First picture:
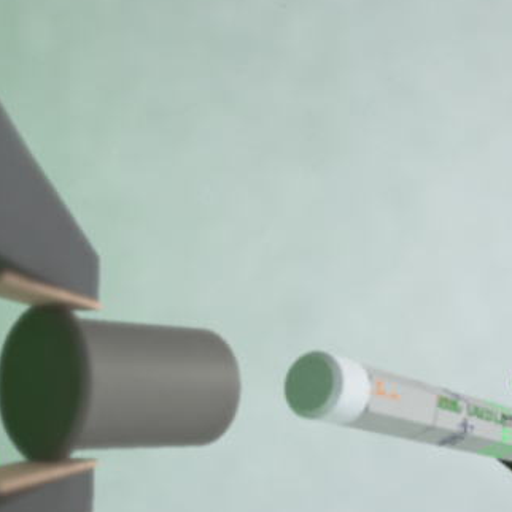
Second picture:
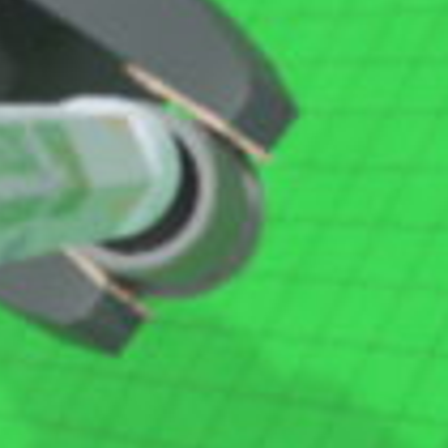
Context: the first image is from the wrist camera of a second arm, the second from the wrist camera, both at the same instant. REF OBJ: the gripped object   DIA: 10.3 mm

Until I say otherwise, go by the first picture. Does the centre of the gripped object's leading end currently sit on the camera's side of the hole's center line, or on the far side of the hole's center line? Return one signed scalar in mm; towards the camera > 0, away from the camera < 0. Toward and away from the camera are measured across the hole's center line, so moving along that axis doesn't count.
-3.0
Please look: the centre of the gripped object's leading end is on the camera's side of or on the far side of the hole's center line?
Far side
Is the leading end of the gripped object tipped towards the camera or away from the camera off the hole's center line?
Towards
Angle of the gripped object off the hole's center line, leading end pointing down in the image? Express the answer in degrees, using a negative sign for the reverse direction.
-8
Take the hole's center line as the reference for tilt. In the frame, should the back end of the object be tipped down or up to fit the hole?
up
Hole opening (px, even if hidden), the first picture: (198, 387)
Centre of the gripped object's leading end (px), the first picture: (309, 383)
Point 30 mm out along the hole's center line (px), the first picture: (343, 391)
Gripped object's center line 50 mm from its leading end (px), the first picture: (472, 424)
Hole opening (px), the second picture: (130, 186)
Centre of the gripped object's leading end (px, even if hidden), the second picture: (113, 167)
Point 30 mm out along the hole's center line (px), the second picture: (64, 149)
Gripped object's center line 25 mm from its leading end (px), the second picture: (27, 177)
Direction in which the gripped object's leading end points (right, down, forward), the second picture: [0.38, -0.03, 0.92]
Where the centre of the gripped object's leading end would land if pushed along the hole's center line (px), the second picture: (164, 197)
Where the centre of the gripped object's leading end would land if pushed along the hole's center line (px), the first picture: (182, 379)
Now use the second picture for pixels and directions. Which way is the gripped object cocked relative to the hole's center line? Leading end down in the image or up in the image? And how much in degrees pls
Up, 7 deg
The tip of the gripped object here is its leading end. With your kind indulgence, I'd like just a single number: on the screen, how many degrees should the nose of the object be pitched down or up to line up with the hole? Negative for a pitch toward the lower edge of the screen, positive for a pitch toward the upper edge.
-7°
